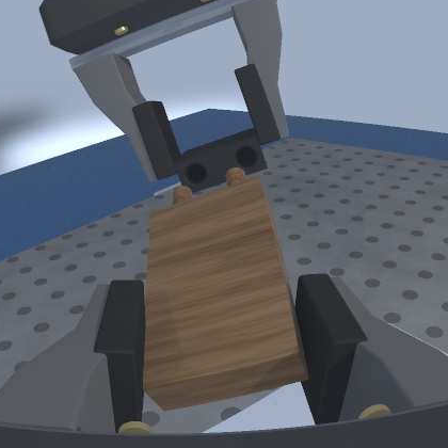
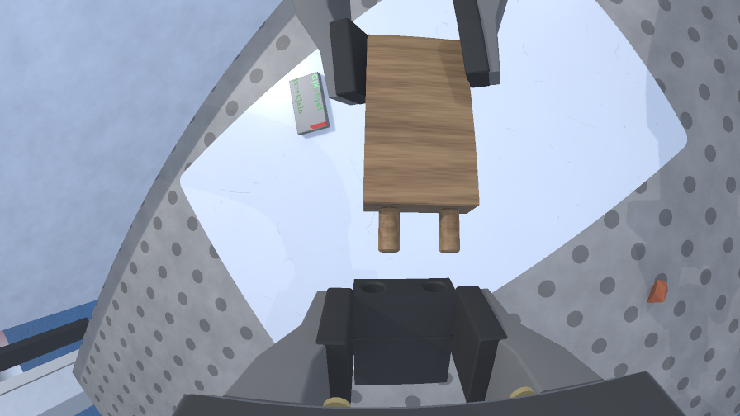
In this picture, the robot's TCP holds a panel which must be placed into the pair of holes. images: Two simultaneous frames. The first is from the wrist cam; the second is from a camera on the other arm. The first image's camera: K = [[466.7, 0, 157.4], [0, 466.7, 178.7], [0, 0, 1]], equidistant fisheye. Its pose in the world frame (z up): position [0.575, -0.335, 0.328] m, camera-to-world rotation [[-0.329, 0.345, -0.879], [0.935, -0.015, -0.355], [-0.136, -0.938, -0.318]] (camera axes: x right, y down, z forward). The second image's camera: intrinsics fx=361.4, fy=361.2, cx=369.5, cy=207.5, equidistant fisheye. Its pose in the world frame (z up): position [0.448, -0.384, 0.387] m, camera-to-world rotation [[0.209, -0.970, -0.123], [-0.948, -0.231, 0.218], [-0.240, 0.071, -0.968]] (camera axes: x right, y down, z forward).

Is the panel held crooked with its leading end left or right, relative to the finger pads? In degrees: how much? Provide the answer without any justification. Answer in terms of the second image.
Left, 1°

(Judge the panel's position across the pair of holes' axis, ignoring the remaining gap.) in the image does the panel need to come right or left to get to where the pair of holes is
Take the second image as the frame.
left

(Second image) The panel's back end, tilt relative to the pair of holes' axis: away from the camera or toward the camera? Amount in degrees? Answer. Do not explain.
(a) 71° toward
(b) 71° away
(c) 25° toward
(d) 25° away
d

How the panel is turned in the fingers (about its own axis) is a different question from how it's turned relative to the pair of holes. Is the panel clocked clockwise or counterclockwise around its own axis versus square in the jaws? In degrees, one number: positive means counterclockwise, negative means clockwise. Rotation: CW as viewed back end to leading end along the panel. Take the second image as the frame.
22

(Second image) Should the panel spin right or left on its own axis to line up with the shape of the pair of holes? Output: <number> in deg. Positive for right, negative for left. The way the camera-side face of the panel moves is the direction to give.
-1

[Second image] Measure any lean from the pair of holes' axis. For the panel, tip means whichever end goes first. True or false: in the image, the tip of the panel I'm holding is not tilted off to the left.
True

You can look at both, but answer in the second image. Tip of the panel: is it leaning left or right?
Right.

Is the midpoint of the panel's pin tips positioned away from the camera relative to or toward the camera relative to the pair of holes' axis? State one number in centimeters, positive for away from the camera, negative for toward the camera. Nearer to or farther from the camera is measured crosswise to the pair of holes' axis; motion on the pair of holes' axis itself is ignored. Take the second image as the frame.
0.4

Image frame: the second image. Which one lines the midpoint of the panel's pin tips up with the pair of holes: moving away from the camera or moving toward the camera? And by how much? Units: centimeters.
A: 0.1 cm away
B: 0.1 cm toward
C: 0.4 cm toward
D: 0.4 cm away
C
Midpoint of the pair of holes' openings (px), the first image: (220, 166)
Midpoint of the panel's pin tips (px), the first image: (208, 183)
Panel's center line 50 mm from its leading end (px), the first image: (218, 288)
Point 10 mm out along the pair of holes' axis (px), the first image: (219, 170)
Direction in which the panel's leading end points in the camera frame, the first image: [0.03, -0.57, 0.82]
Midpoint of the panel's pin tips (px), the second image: (419, 252)
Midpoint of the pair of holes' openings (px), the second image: (403, 286)
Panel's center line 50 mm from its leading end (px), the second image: (417, 113)
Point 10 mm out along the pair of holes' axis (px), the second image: (404, 258)
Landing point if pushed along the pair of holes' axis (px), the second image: (418, 282)
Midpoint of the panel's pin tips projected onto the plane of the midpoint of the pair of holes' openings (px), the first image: (210, 177)

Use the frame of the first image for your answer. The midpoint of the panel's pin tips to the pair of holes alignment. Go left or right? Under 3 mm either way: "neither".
Right

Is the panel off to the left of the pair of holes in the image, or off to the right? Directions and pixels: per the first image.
It's off to the left.
